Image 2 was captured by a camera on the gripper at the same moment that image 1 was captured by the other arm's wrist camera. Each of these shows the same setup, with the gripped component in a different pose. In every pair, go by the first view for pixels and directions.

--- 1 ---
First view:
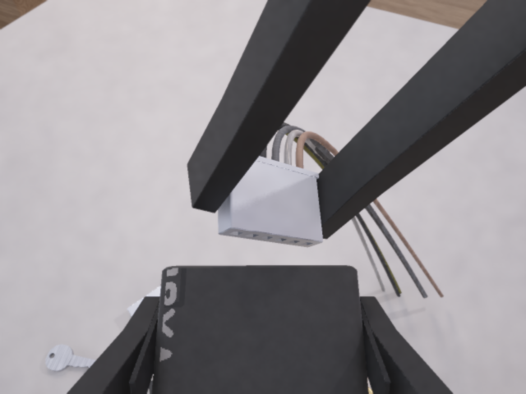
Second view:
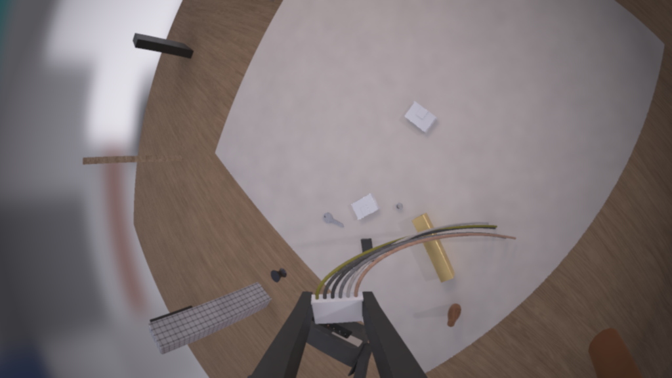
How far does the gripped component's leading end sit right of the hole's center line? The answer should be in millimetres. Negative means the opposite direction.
+6.3
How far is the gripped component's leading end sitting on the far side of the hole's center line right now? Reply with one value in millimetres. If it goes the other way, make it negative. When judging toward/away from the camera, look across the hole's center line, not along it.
+3.0
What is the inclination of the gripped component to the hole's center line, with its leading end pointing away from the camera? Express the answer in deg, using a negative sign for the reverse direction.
0
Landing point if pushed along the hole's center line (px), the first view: (274, 272)

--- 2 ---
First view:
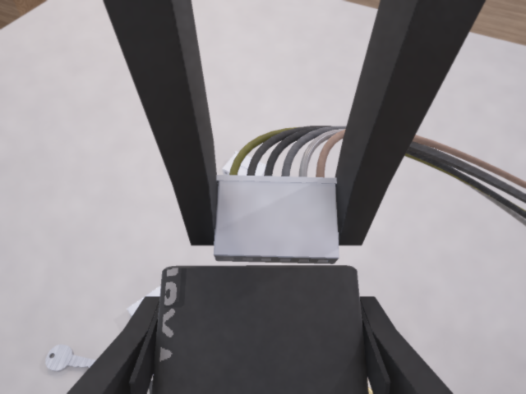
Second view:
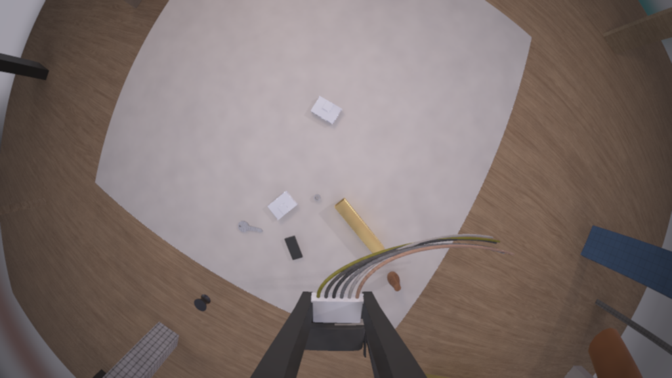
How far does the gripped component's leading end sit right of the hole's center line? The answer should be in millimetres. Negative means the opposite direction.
+6.7
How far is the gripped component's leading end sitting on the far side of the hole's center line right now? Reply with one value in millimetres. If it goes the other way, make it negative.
-2.0
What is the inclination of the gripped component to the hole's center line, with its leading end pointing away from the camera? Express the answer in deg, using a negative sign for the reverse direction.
-1
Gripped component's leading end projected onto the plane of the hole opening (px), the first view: (276, 269)
